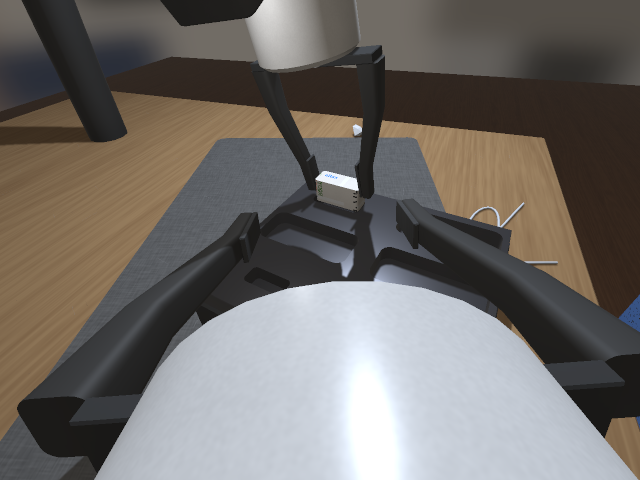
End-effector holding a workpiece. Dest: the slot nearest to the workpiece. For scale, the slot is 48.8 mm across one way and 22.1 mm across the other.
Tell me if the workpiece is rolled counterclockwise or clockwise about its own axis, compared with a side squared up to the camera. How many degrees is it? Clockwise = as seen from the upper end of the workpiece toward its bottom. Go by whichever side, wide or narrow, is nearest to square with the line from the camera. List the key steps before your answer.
Across its bottom, its midline runs from (320, 195) to (361, 206)
Square to the camera, that would run from (317, 201) to (363, 200)
So it's rolled about 28° clockwise
Answer: Clockwise, 28°
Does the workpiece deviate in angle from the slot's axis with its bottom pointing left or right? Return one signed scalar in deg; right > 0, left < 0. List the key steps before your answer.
Bottom at (340, 200)
20 mm back along its center line: (340, 183)
If it were straight, that would be at (340, 182)
The difference has a component of 0.4 px left
At about 1.08 px/mm, that's 0.4 / 1.08 = 0.4 mm
Its upper end leans asin(0.4 / 20) = 1° that way, so its bottom points right
Answer: 1
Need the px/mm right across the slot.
1.0
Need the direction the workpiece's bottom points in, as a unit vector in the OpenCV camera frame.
[0.05, 0.76, 0.65]
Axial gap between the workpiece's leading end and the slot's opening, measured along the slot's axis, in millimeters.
0.5 mm
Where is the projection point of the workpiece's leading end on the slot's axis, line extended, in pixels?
(338, 200)
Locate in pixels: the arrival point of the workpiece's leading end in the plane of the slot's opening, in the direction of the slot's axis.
(340, 201)
